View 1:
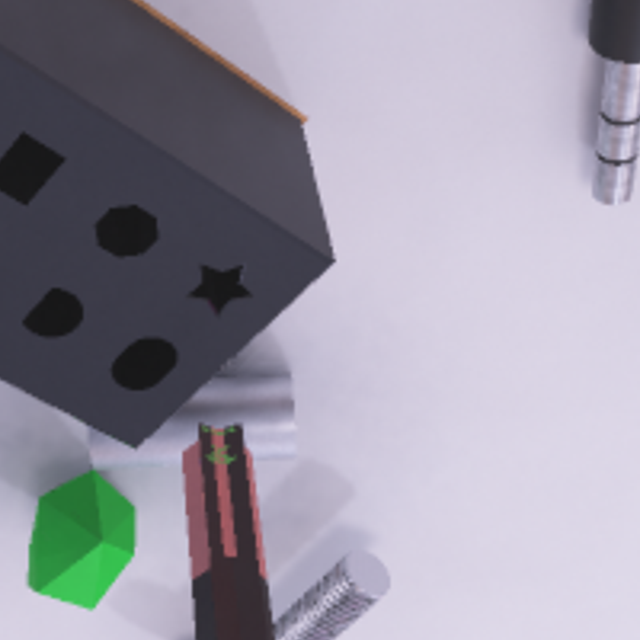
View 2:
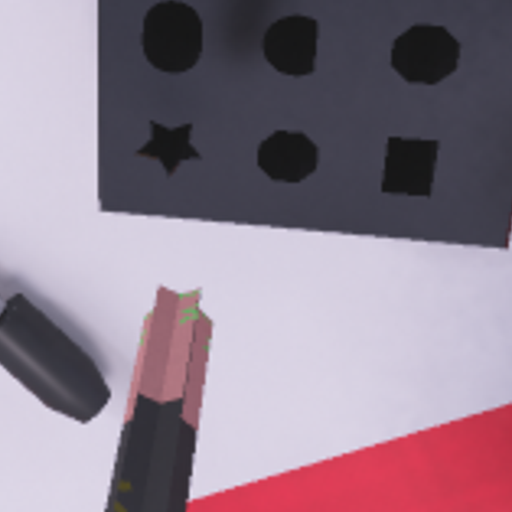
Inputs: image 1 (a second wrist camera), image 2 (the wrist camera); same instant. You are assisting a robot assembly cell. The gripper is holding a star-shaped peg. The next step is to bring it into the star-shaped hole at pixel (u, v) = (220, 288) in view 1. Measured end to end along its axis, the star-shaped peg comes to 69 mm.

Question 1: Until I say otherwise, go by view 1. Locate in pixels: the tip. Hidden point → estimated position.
[217, 441]
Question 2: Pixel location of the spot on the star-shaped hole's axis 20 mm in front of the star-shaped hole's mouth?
[235, 384]
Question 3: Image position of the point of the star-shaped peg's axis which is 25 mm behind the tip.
[233, 600]
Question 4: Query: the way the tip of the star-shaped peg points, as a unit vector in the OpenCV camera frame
[-0.04, -0.71, 0.70]
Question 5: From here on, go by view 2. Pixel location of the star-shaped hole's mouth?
[169, 147]
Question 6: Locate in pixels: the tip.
[179, 307]
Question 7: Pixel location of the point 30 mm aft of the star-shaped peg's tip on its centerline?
[150, 474]
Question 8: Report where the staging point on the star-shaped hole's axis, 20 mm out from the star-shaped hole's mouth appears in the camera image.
[148, 224]
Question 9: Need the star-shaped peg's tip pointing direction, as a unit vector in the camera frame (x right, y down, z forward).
[0.19, -0.58, 0.79]
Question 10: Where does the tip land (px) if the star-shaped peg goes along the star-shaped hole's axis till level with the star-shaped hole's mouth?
[212, 159]
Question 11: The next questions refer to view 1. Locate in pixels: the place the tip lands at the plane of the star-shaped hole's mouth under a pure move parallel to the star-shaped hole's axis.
[193, 261]
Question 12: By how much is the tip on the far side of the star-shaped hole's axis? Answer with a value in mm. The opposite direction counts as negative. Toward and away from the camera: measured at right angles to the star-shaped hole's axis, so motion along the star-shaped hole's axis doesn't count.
-5.5
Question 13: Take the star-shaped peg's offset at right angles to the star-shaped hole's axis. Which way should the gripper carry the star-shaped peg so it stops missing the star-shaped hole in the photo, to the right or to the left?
It should carry it to the right.
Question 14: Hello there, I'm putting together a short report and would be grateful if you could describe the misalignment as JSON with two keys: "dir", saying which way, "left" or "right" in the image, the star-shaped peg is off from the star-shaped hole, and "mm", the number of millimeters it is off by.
{"dir": "left", "mm": 3.3}
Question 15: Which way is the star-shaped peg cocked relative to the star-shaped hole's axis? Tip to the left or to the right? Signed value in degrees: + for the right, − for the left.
+1.2
